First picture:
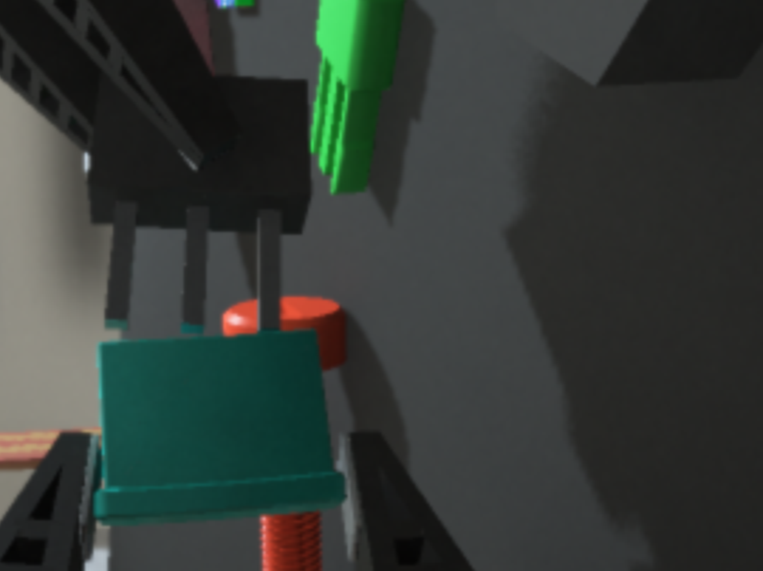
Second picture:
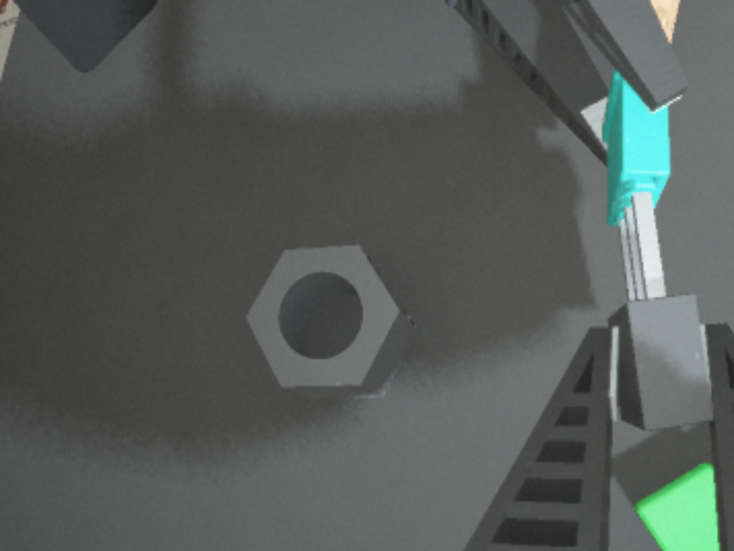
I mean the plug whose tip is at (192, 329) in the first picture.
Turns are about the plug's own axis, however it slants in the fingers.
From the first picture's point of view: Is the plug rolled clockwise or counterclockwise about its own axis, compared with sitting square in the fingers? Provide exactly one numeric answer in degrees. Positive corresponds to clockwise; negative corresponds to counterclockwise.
-10.0

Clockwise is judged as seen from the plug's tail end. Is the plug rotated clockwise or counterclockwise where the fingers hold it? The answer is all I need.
clockwise
